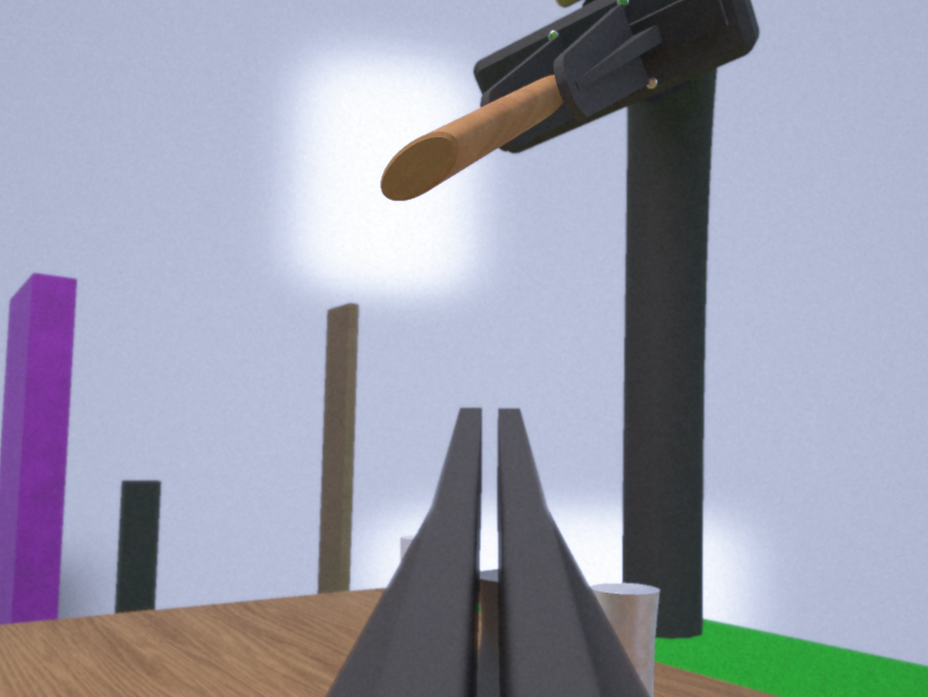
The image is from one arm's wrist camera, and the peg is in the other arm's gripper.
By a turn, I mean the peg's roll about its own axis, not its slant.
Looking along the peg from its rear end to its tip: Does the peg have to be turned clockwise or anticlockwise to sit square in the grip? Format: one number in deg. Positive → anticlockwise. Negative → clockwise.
+10.6
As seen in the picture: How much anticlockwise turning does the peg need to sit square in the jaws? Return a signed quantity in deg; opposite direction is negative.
-10.6
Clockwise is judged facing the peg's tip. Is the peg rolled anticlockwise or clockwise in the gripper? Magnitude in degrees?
anticlockwise, 10.6 deg
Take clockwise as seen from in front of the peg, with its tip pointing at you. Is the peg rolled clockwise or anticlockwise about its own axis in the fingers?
anticlockwise
